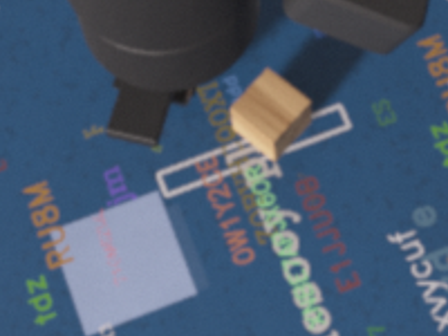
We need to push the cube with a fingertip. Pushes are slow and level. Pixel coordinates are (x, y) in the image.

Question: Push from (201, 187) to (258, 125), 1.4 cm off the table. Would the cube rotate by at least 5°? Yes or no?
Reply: No
